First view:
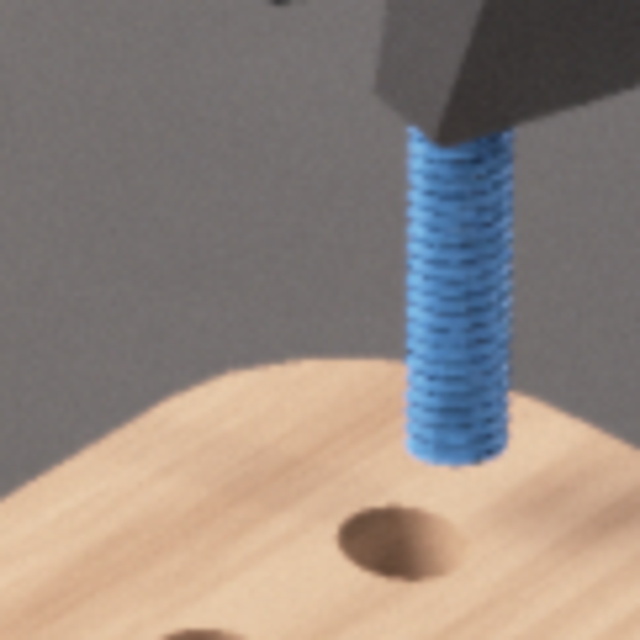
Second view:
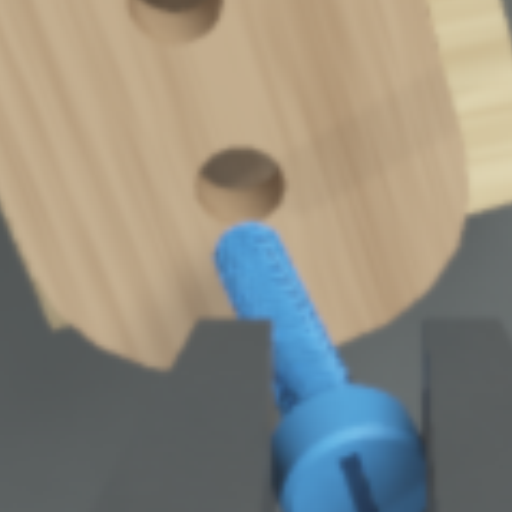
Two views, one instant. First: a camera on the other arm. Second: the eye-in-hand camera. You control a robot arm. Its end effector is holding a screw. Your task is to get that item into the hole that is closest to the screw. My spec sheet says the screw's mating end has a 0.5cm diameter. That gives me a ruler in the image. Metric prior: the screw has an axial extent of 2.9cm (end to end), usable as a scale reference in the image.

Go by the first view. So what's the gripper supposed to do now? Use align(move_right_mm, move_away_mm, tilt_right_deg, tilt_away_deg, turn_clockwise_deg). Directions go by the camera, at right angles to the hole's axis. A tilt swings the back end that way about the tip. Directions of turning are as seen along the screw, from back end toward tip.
align(-1.9, -2.0, 7, -8, 0)
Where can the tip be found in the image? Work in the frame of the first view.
[457, 447]
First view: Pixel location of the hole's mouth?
[403, 543]
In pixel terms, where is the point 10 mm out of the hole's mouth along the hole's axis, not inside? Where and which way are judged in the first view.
[428, 363]
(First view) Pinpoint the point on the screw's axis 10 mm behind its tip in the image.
[460, 248]
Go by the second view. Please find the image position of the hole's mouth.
[240, 186]
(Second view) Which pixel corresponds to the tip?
[246, 251]
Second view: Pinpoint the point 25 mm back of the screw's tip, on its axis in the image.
[342, 455]
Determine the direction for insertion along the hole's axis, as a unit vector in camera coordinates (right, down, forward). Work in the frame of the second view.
[-0.08, -0.56, 0.82]
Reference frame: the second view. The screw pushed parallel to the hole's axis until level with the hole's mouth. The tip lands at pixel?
[244, 220]
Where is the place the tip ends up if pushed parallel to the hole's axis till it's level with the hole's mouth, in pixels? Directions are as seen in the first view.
[445, 525]
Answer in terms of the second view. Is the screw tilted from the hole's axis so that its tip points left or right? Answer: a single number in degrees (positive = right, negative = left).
-11
